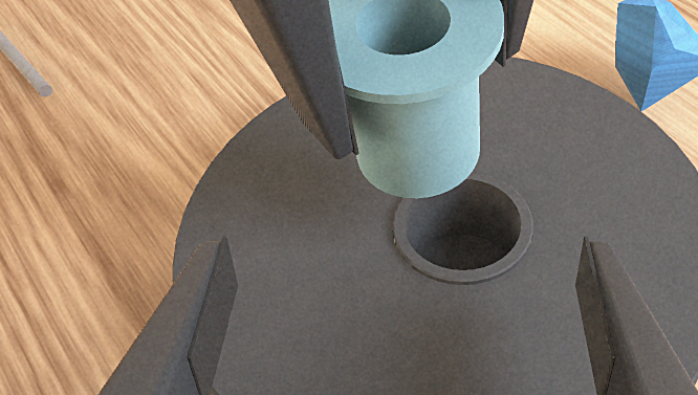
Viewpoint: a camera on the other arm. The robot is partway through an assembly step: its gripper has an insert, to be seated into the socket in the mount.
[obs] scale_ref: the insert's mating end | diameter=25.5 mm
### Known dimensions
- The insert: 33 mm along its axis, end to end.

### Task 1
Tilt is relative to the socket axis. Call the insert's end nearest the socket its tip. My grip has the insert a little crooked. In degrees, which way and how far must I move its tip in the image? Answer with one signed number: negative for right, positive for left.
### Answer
2.2°
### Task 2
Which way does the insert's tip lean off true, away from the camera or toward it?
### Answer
Away
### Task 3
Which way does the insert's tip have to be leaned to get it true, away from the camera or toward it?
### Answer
Toward
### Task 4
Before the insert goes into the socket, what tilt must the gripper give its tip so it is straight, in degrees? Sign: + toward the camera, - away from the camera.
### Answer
+3.5°
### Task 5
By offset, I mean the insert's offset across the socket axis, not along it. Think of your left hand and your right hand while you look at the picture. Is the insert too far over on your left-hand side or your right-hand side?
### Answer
It's too far over on the left-hand side.
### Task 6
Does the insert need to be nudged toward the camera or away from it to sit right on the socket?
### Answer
Toward it
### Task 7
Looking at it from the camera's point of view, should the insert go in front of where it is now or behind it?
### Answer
front
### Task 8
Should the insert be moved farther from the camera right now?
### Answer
No
